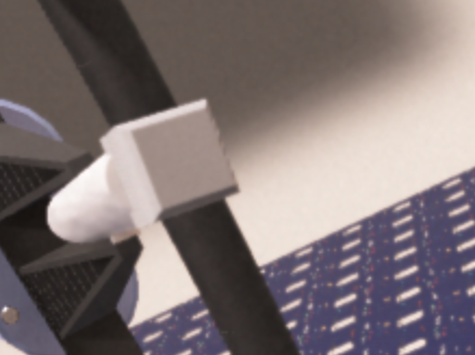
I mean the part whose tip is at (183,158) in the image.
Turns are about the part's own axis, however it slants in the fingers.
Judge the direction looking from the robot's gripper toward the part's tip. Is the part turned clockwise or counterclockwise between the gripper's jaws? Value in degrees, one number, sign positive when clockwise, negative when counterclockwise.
-8
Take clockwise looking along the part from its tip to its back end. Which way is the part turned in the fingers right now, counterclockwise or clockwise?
Clockwise
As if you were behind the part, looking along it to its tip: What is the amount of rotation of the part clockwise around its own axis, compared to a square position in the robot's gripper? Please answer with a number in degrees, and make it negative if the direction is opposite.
-8
